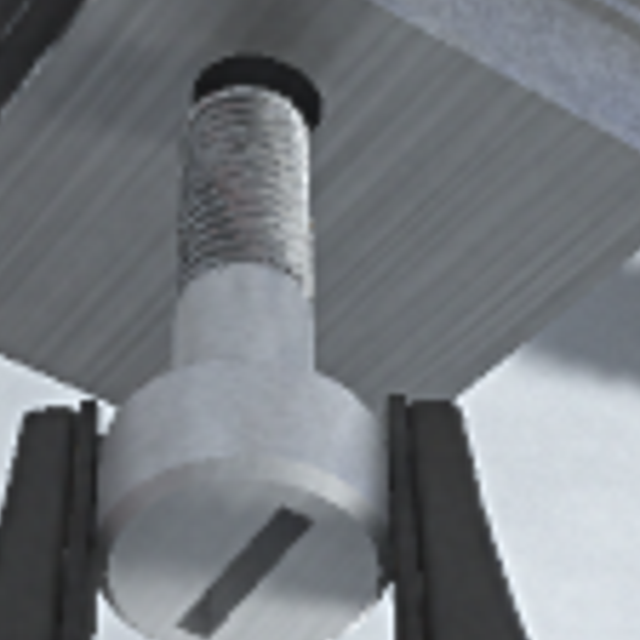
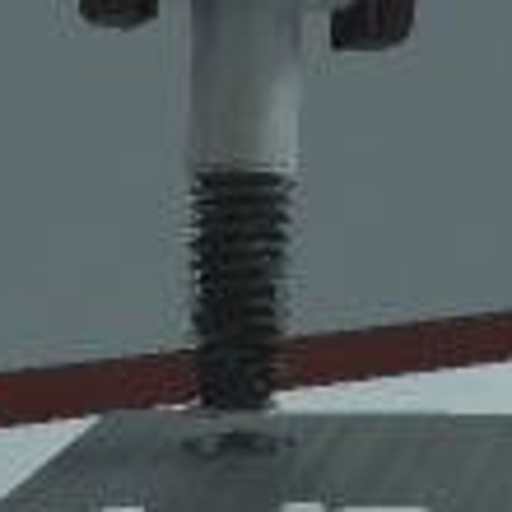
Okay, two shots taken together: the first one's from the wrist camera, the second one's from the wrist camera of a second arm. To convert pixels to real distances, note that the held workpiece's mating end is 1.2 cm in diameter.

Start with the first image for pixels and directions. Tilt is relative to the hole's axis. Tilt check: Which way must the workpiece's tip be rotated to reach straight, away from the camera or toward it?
The tip must be rotated 11° toward the camera.

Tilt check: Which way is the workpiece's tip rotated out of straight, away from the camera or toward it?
The tip is rotated 11° away from the camera.

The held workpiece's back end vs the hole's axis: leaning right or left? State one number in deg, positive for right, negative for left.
6

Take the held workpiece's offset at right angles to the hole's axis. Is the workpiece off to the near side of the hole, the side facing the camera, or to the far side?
far

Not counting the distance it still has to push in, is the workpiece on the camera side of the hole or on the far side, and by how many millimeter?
On the far side, 1.4 mm.

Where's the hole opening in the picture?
(257, 103)

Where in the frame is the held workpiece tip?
(244, 135)

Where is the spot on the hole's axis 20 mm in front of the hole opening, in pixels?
(229, 264)

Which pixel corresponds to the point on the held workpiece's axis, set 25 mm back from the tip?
(244, 310)

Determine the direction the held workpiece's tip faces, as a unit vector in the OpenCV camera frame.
[-0.03, -0.69, 0.72]

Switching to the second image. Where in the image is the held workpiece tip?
(234, 418)

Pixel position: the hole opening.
(238, 443)

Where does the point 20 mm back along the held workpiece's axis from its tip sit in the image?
(240, 227)

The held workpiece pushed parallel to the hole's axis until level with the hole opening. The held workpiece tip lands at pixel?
(235, 446)

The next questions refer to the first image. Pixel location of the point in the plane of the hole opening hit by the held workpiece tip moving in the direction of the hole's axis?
(249, 112)

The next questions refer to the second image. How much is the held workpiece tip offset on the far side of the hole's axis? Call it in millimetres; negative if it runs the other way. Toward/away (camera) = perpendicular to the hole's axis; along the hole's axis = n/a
-1.5
